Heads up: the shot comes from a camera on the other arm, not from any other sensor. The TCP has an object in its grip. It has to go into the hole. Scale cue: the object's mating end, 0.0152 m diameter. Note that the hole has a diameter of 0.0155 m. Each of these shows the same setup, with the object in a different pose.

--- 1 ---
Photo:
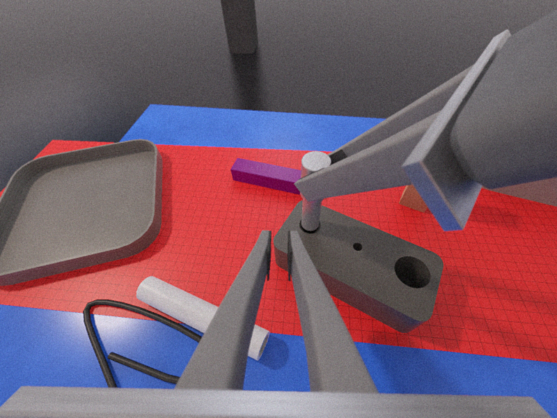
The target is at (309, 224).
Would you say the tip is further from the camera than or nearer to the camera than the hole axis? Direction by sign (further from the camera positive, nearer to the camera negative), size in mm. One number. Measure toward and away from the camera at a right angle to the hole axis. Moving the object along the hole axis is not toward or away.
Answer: 0.0
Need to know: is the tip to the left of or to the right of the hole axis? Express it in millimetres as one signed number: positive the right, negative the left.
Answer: 0.0
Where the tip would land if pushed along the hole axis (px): (309, 224)

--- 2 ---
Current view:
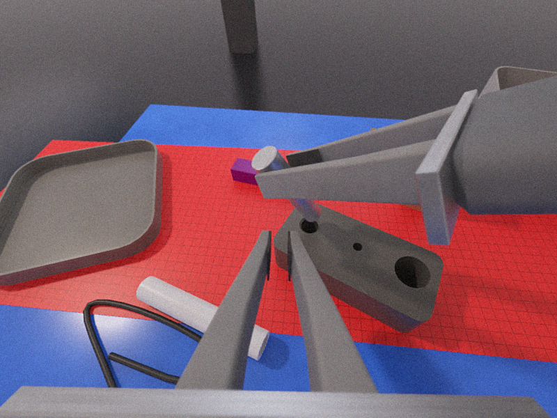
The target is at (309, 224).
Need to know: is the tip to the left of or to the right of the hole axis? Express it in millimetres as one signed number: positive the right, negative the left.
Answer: 2.4
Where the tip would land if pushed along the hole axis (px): (312, 225)

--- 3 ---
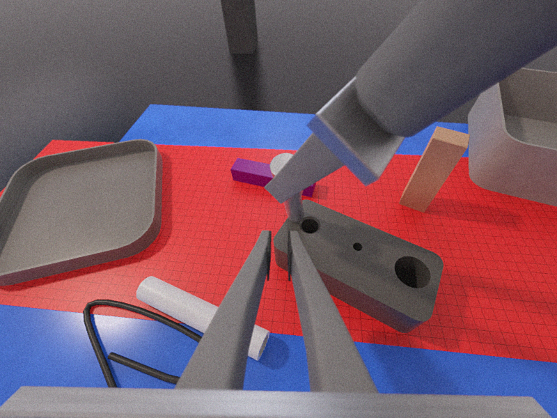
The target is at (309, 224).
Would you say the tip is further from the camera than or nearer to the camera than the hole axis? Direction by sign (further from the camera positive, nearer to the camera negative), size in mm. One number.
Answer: 8.7
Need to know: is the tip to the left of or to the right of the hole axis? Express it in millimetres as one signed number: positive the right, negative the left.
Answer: -13.0
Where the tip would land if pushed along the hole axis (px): (295, 216)
